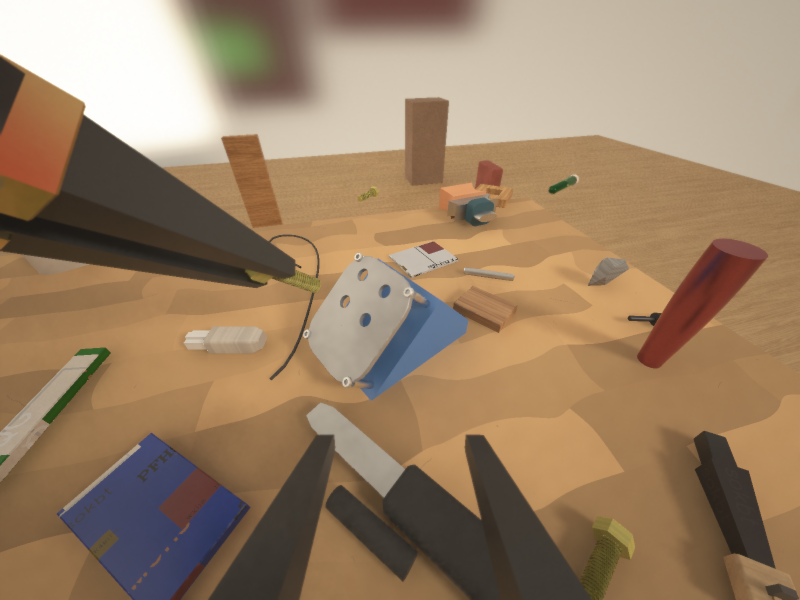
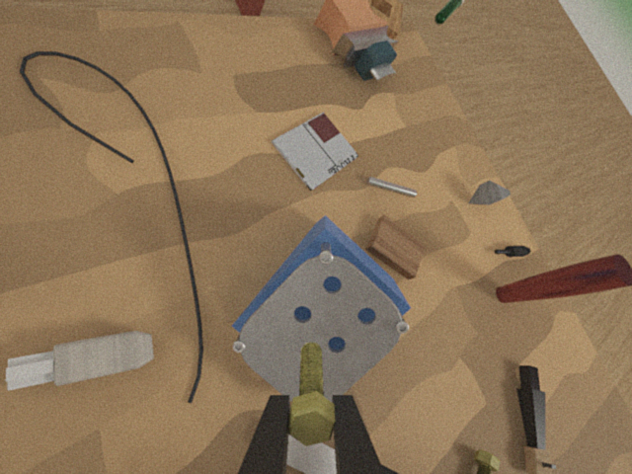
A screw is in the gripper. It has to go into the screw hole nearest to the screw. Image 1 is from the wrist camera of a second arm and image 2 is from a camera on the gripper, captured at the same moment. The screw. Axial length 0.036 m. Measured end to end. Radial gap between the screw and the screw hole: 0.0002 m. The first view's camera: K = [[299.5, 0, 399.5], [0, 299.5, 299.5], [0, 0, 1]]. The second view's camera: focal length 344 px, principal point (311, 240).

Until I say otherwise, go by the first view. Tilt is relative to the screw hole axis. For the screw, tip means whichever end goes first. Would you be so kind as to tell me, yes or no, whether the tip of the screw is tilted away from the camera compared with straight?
Yes
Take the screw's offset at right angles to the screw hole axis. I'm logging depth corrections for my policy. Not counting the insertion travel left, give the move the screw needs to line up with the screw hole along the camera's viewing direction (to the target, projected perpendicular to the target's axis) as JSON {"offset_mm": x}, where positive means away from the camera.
{"offset_mm": 5.3}
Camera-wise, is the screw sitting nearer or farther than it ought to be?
nearer
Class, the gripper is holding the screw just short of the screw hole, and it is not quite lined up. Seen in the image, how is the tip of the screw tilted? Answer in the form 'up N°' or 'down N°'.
up 3.0°
